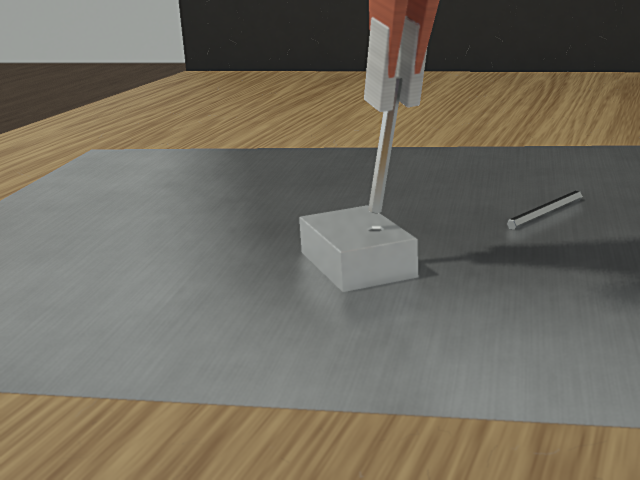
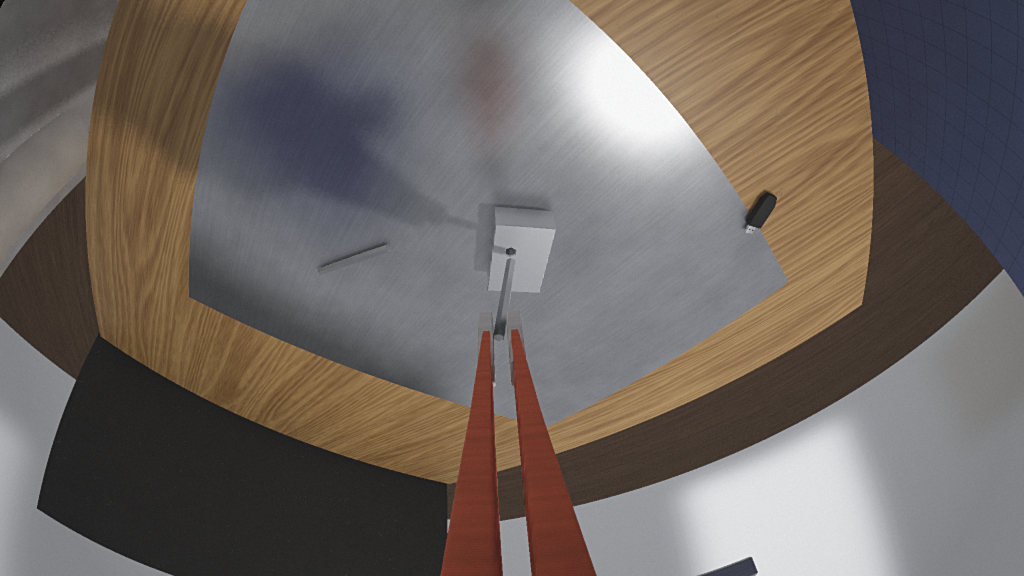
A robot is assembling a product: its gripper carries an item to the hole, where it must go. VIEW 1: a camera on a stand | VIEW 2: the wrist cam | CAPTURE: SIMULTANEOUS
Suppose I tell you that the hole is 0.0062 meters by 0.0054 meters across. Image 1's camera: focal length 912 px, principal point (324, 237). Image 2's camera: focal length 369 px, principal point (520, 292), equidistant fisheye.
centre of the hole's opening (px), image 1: (375, 229)
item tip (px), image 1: (374, 211)
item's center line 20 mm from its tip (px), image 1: (381, 166)
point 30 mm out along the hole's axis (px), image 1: (372, 160)
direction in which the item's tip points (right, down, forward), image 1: [-0.13, 0.93, 0.35]
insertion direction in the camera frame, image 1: [0.06, 0.94, 0.33]
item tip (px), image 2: (511, 261)
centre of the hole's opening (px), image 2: (510, 252)
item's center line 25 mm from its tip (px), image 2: (506, 290)
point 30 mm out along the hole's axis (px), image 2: (513, 290)
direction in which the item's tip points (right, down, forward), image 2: [0.08, -0.65, 0.75]
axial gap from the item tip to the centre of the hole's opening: 7.7 mm
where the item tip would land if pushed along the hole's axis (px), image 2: (510, 252)
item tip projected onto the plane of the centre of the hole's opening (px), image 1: (375, 229)

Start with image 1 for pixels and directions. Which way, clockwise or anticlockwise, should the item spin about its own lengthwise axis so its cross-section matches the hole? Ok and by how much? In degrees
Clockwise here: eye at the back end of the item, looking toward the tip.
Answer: Hard to tell from this view: somewhere between 20° clockwise and 10° anticlockwise. I'd look again from closer, or from another side.

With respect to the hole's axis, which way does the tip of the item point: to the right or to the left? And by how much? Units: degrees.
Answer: 11° left

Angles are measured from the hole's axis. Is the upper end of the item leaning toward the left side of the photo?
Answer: No
